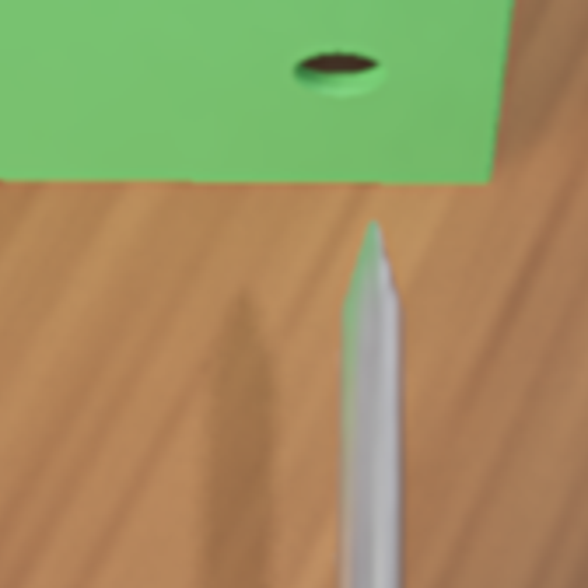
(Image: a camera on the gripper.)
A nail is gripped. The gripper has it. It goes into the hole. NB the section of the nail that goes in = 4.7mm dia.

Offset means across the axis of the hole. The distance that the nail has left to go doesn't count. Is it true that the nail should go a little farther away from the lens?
No
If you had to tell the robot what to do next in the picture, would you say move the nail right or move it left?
I'd say move it left.
